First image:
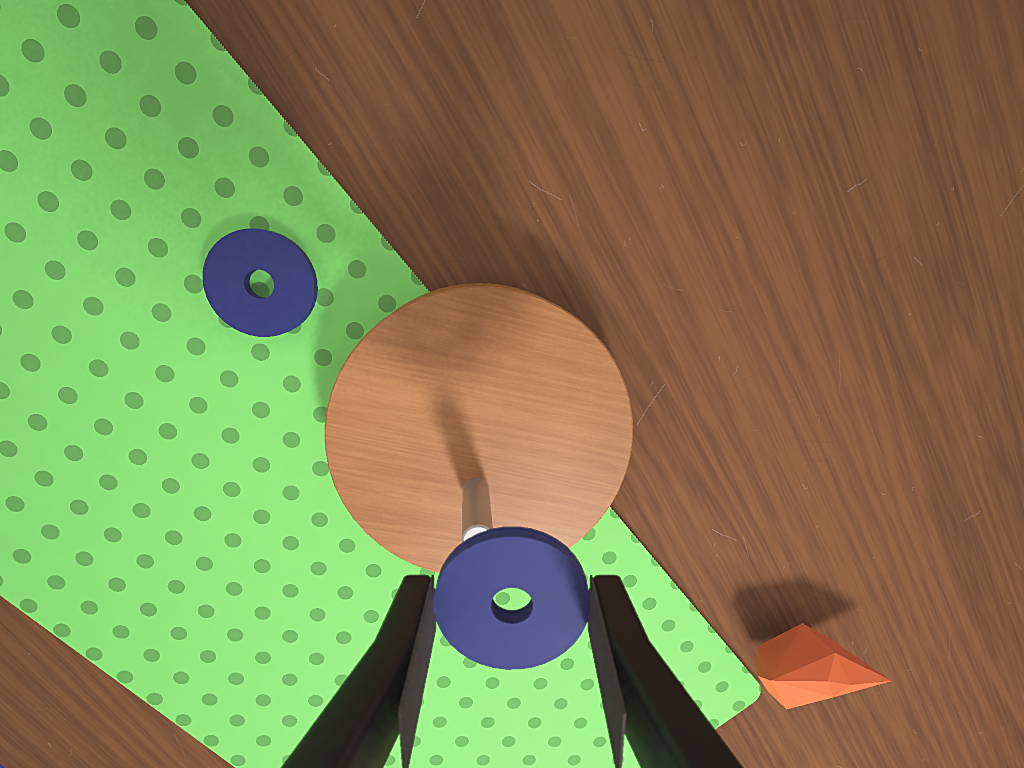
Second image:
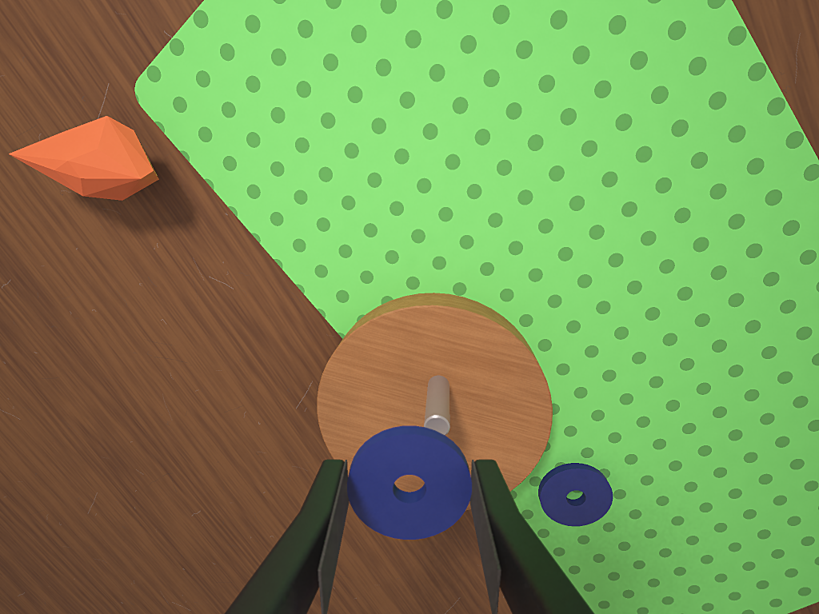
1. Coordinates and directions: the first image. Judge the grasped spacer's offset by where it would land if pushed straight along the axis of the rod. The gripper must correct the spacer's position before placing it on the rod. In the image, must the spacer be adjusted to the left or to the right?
To the left

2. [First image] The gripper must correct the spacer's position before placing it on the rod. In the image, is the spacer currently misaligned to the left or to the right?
To the right

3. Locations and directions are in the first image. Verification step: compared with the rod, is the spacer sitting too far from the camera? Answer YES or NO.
NO

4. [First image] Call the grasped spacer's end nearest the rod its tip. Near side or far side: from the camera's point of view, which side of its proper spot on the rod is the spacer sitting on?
Near side

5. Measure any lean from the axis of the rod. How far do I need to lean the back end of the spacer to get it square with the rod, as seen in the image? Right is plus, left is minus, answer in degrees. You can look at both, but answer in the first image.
5°
